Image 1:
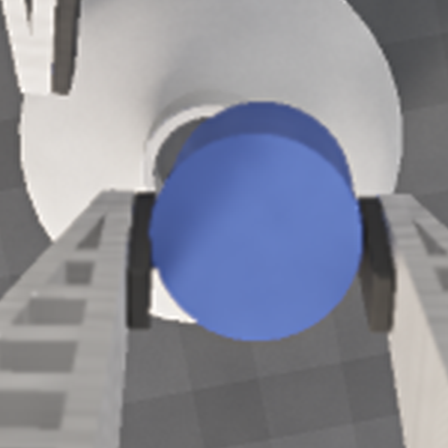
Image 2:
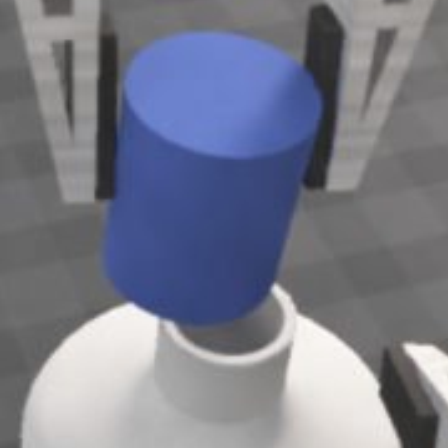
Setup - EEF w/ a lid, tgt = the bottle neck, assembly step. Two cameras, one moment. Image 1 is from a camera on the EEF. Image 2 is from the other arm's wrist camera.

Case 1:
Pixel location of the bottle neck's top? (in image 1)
[211, 174]
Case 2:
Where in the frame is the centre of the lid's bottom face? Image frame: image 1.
[262, 191]
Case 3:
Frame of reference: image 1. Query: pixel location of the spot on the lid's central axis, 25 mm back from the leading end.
[256, 235]
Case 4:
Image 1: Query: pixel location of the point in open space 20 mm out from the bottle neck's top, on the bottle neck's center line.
[212, 209]
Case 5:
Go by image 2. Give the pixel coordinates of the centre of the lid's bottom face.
[188, 262]
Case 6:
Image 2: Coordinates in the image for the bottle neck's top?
[228, 313]
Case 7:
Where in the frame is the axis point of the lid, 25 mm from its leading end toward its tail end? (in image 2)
[221, 102]
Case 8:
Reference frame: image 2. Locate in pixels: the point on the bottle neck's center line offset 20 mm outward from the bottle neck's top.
[245, 197]
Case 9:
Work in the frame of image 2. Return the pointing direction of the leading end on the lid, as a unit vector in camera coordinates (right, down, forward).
[-0.09, 0.63, 0.77]
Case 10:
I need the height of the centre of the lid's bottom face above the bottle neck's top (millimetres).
9.7 mm
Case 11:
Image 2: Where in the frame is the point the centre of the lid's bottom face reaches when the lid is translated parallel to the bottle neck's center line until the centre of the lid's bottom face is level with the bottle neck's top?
[182, 316]
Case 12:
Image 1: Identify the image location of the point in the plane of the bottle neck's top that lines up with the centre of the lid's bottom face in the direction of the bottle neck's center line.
[259, 174]
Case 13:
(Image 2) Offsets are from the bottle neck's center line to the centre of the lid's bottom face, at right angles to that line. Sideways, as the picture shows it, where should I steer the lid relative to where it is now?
Further right
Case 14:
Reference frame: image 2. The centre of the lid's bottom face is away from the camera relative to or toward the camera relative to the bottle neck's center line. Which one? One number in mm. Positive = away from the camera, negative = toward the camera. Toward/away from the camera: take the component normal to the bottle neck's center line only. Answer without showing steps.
-1.5
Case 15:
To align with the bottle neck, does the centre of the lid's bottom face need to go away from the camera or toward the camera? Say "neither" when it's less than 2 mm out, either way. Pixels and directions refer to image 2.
neither
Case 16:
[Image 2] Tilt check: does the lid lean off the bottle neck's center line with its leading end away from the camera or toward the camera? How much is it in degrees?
0 degrees
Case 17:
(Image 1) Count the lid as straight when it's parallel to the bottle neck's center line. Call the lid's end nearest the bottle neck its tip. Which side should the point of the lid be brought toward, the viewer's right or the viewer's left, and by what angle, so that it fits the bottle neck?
The viewer's left, 4°
